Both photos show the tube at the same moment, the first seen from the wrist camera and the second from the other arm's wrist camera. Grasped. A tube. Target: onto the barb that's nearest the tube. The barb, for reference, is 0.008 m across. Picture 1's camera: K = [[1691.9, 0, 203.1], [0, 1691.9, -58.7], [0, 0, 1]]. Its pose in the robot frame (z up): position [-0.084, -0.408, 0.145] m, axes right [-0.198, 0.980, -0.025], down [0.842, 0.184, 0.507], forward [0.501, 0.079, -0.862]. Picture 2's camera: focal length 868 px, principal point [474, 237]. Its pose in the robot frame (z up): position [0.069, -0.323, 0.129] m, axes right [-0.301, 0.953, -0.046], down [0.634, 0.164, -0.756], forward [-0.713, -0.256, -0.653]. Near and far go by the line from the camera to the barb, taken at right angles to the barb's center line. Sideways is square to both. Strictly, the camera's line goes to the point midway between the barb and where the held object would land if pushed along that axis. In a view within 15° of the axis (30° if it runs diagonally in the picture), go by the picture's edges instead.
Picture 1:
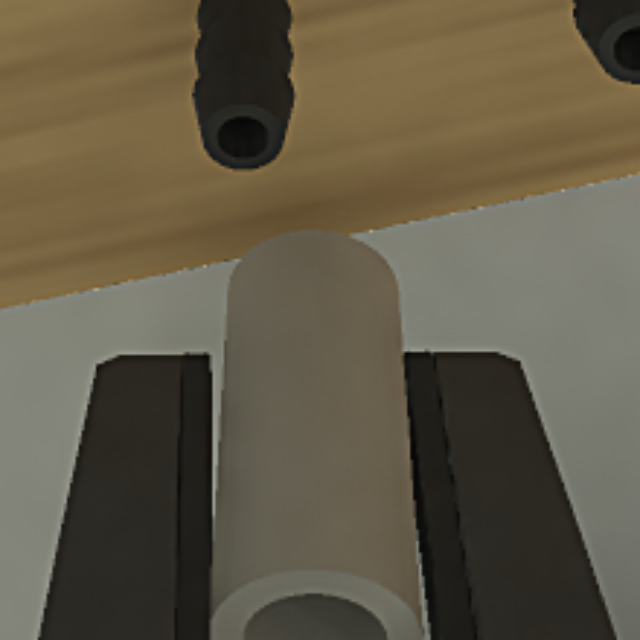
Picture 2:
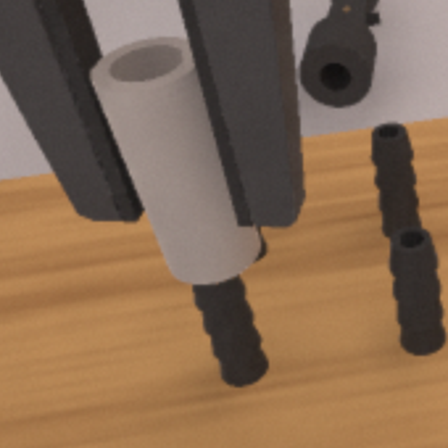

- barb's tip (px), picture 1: [243, 137]
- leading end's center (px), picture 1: [313, 293]
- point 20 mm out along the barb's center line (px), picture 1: [241, 324]
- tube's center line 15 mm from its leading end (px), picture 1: [314, 452]
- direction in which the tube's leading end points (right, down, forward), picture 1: [0.05, -0.51, 0.86]
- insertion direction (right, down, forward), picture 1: [0.03, -0.51, 0.86]
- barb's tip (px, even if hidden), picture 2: [212, 269]
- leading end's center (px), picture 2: [215, 254]
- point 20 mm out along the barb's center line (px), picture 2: [175, 160]
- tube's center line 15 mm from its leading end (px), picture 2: [183, 164]
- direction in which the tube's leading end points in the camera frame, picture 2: [0.07, 0.76, 0.65]
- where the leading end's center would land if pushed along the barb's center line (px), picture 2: [231, 303]
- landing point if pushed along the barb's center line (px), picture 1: [309, 209]
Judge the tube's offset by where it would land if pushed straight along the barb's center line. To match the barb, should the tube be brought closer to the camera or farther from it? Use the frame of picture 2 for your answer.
Farther
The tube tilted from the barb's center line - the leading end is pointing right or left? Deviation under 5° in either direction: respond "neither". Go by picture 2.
neither
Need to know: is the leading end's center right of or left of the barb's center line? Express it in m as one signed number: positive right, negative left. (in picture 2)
0.0011
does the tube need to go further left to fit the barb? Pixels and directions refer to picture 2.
yes
